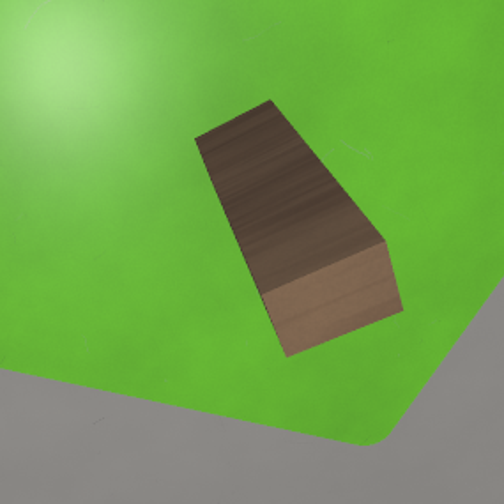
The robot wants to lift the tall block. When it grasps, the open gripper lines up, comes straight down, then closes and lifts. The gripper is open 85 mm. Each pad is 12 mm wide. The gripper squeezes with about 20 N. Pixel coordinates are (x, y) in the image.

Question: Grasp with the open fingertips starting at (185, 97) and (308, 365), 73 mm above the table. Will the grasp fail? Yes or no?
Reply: No
